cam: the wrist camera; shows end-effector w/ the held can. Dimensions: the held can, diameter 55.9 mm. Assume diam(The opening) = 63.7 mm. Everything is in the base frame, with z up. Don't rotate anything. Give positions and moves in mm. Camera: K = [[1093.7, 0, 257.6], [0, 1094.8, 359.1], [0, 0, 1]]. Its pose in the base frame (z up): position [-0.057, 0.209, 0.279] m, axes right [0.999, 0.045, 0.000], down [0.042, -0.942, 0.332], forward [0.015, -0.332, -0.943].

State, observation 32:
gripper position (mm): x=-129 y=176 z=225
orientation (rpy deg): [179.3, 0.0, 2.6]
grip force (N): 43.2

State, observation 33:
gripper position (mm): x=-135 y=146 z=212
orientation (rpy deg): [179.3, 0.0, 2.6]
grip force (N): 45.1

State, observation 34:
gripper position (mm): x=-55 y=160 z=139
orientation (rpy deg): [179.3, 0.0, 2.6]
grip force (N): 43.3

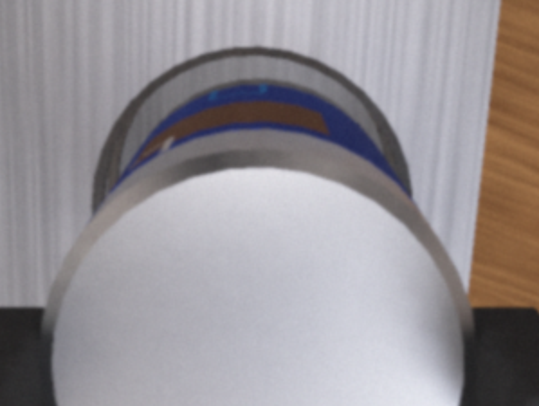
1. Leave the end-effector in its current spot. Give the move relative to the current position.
x=0 y=0 z=0

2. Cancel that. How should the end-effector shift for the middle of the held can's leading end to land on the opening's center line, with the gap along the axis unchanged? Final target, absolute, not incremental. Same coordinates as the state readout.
x=-56 y=160 z=139

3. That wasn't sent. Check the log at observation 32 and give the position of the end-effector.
x=-129 y=176 z=225
